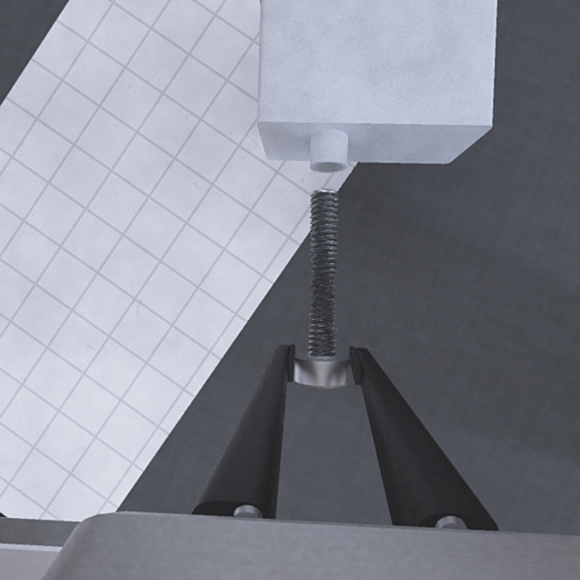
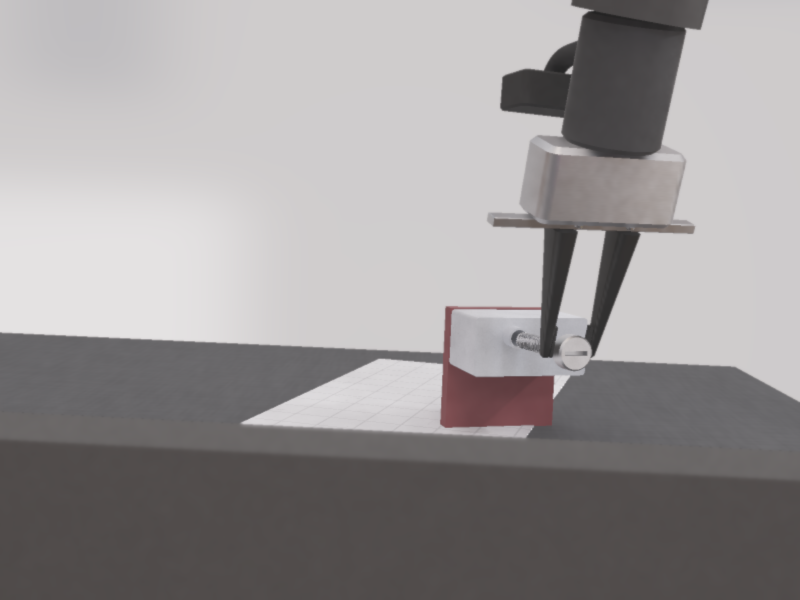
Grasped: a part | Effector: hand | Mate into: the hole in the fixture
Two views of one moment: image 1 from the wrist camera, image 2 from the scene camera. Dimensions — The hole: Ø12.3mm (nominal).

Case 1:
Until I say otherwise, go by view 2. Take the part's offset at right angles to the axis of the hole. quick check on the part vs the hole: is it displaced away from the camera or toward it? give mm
toward the camera, 1.2 mm
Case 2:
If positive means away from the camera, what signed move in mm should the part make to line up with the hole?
+1.2 mm
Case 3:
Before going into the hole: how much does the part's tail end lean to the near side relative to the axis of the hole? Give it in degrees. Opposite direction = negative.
0
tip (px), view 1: (324, 192)
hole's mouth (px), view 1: (328, 167)
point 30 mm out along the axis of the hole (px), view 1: (325, 240)
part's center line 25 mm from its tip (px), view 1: (323, 252)
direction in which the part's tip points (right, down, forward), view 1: [0.02, -1.00, 0.02]
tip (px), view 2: (523, 340)
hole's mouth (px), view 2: (519, 338)
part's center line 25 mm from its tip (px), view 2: (539, 344)
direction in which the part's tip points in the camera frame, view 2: [-0.30, -0.07, 0.95]
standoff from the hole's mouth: 10.5 mm
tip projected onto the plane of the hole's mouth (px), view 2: (517, 338)
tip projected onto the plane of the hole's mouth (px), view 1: (325, 167)
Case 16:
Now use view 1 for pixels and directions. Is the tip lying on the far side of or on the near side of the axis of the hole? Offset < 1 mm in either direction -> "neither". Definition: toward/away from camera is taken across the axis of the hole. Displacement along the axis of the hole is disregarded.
neither
